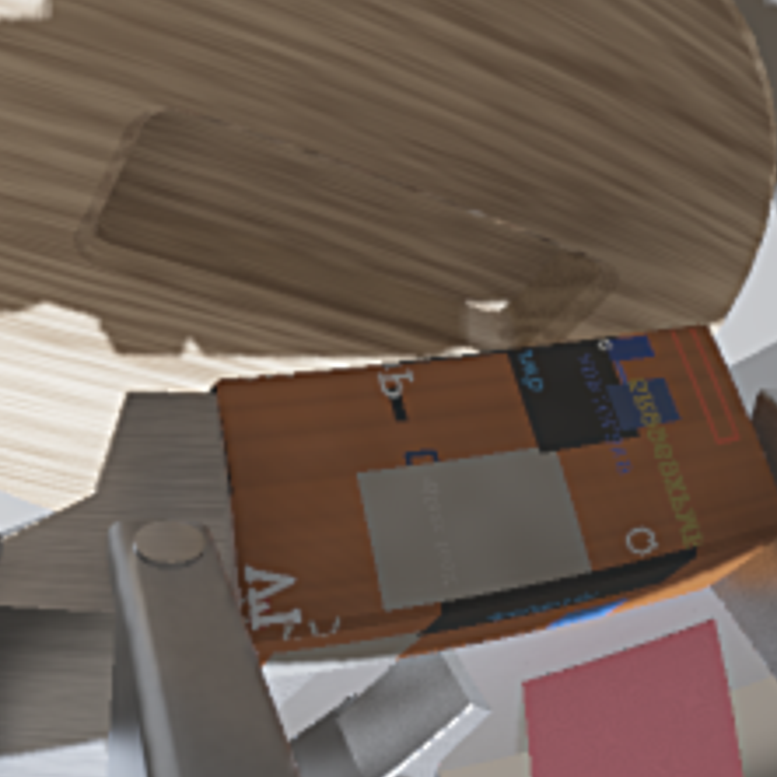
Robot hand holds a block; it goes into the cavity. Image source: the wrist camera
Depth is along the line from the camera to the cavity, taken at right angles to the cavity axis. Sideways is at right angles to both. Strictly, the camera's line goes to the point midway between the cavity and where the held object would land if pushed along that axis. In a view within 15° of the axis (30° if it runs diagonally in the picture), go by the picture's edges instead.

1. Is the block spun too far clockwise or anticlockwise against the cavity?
anticlockwise
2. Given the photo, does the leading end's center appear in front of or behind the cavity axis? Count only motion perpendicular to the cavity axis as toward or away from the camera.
behind
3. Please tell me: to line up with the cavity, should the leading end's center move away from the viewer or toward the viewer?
toward
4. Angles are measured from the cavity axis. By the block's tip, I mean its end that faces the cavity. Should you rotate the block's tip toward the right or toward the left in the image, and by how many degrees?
Toward the right, 5°
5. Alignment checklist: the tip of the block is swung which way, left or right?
left
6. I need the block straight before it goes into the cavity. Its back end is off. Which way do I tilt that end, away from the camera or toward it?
Toward the camera.
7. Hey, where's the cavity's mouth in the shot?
x=370, y=265
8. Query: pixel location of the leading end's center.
x=465, y=392
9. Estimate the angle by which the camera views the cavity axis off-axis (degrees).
49°
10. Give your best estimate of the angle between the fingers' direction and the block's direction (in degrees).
34°
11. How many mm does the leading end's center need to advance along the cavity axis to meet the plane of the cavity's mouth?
15 mm
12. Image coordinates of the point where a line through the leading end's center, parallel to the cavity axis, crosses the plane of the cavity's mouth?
x=441, y=287
